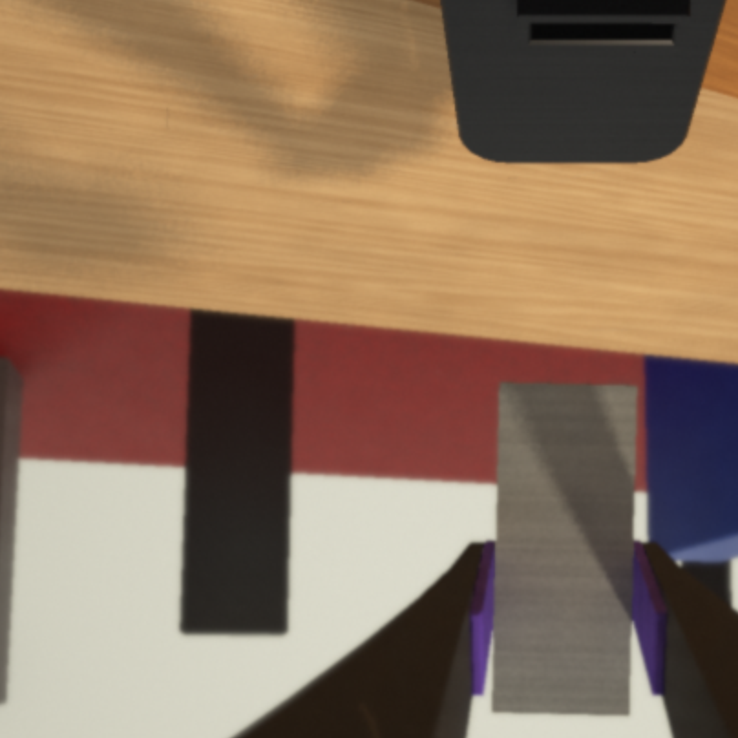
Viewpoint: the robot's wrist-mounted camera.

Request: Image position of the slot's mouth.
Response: (602, 34)

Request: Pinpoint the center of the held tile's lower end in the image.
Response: (568, 385)

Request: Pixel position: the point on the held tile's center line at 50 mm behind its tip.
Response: (560, 699)

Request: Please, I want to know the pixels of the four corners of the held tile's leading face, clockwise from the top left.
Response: (499, 381), (637, 384), (635, 389), (500, 386)

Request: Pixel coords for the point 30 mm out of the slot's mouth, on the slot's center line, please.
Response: (604, 218)

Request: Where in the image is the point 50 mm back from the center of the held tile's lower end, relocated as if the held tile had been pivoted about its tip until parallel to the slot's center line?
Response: (570, 702)

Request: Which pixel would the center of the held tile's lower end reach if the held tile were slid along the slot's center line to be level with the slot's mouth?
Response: (565, 70)

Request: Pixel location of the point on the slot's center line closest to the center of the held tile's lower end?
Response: (606, 367)

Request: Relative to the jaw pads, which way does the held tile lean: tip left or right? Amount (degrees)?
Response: right, 1°

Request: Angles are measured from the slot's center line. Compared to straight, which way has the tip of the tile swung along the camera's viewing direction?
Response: Toward the camera

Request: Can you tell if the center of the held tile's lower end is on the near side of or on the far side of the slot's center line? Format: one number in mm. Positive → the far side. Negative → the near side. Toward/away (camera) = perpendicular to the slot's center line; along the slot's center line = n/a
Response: 8.7

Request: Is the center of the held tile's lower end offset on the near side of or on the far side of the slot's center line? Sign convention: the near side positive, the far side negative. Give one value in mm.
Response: -8.7
